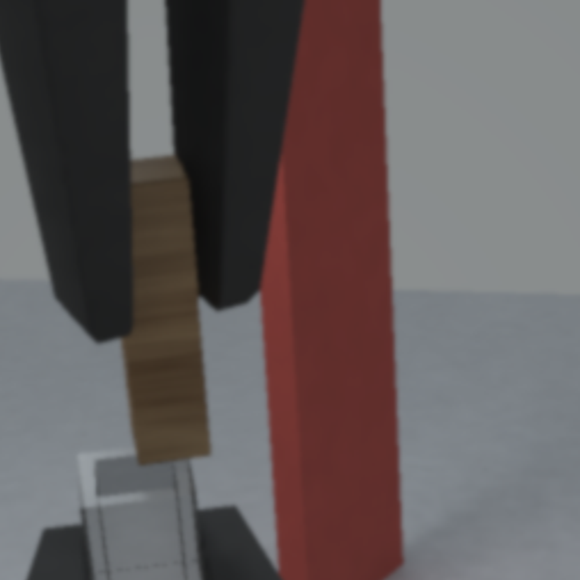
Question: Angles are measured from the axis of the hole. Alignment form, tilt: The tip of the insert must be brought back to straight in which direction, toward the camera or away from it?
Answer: The tip must be brought back 2° toward the camera.

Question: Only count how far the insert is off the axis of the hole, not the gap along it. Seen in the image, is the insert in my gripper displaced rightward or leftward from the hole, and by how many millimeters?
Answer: Rightward, 4.1 mm

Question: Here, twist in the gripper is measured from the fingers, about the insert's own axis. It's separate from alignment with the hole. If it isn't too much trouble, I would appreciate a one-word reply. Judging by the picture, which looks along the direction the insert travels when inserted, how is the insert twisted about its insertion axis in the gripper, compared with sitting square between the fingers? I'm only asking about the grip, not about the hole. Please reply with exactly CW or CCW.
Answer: CW

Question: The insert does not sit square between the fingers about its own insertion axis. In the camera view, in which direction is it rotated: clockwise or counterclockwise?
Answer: Clockwise

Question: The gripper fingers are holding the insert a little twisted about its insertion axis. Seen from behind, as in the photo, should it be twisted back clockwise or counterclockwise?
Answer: Counterclockwise

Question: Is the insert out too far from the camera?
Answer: Yes

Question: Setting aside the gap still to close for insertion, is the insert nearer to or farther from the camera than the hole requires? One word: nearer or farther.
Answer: farther
